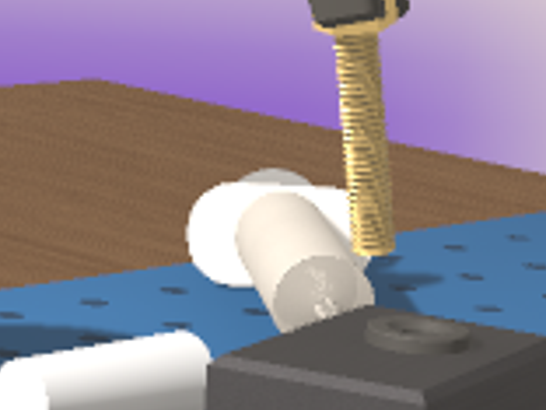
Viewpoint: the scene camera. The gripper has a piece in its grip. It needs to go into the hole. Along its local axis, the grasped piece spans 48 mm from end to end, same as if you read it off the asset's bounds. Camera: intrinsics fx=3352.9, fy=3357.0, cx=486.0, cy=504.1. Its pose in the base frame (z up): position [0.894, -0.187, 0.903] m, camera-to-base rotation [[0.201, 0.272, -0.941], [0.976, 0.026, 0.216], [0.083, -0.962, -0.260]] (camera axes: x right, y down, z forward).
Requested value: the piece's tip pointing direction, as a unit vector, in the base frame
[-0.10, 0.17, -0.98]
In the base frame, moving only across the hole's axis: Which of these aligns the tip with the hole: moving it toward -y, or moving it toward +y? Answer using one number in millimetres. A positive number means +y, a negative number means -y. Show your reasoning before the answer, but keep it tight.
Move to the right ≈ 8.9 mm, along [0.19, 0.98, 0.00]
Move away from the viewer ≈ -7.6 mm, along [-0.98, 0.19, 0.00]
y: 8.9 × 0.98 + -7.6 × 0.19 = 7.3 mm
Final answer: 7.3
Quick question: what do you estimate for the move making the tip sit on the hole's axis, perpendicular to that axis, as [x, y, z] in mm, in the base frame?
[9.1, 7.3, 0.0]
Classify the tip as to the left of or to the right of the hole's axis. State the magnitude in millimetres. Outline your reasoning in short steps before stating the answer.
Tip at [374, 249], hole at [419, 327]
Gap along the axis ≈ 11.5 mm
Pushed straight in, it lands at [369, 314]
Its miss has a component of 51.2 px to the left
Scale that way ≈ 5.72 px/mm
Offset = 51.2 / 5.72 = 9.0 mm
Final answer: left, 9.0 mm
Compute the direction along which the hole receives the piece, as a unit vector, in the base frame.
[0.00, 0.00, -1.00]
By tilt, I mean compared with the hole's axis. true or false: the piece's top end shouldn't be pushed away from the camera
false
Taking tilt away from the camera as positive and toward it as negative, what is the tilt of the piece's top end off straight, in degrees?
-8°
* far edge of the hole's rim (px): [419, 321]
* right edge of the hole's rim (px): [444, 329]
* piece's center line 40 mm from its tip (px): [355, 26]
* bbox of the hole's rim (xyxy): [394, 321, 444, 332]
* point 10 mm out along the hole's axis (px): [423, 270]
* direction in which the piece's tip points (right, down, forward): [0.07, 0.92, 0.39]
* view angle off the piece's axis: 72 deg
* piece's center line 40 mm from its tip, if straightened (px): [391, 21]
